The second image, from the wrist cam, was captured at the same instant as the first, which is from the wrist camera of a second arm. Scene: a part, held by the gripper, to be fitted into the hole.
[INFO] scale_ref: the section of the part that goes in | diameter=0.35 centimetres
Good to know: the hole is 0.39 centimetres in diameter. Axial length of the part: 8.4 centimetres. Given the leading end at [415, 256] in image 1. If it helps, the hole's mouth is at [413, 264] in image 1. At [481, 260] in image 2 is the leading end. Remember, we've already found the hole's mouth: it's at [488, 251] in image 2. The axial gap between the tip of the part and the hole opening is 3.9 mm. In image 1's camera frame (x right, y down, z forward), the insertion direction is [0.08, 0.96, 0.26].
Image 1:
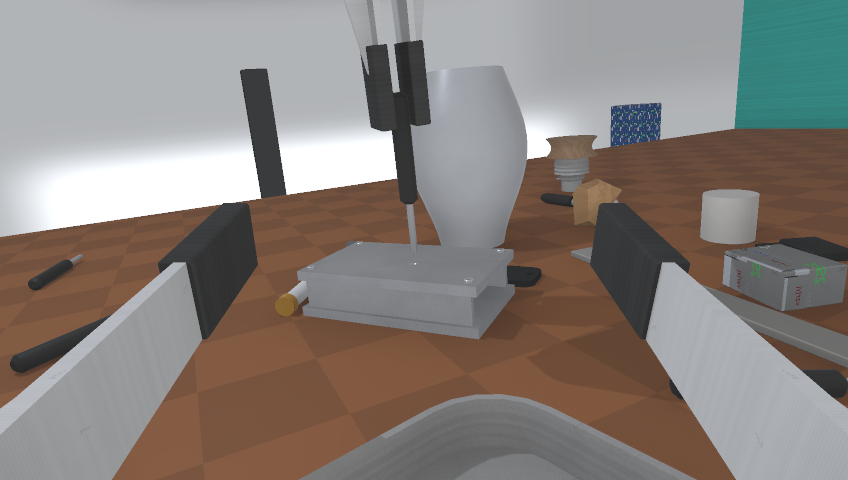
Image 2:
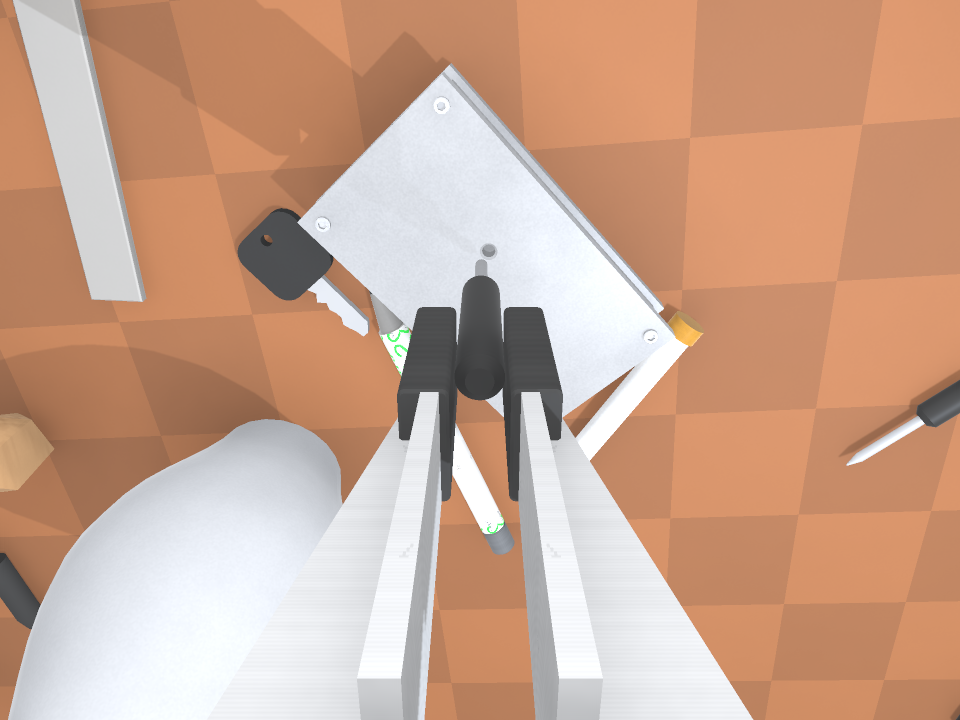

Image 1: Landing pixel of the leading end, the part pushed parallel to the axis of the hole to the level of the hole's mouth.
[415, 263]

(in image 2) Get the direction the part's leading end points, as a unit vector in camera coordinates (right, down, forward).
[0.01, -0.39, 0.92]

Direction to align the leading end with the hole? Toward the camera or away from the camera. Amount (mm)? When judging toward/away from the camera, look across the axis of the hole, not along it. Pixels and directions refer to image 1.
toward, 1.8 mm

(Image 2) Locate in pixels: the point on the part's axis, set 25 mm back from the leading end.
[481, 285]

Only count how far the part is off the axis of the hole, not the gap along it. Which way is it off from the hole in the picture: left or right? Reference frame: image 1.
Right

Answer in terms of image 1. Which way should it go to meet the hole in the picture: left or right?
Left

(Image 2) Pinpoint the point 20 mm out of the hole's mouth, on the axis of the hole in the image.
[485, 277]

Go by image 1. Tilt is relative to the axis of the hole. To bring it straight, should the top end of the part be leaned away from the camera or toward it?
Lean it 6 degrees away from the camera.

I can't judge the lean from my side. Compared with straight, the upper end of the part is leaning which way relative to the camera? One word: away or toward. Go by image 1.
toward

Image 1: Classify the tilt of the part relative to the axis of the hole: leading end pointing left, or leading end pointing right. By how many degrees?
right, 1°

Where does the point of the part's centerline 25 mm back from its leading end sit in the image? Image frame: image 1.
[410, 211]

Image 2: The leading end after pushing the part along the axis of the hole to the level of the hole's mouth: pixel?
[482, 255]

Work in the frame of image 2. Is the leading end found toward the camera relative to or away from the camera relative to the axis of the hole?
away

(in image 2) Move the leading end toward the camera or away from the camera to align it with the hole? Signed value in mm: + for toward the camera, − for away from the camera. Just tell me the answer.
1.5

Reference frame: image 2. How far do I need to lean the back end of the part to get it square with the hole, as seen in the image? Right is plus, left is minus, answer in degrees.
-2°
